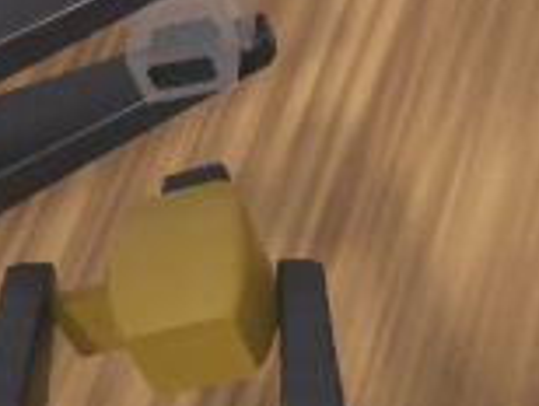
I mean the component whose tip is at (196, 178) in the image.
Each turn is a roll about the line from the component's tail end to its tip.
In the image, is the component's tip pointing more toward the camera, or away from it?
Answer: Away

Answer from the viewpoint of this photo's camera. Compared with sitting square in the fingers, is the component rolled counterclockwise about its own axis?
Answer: Yes

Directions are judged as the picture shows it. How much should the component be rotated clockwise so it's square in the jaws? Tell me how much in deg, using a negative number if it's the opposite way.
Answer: +18
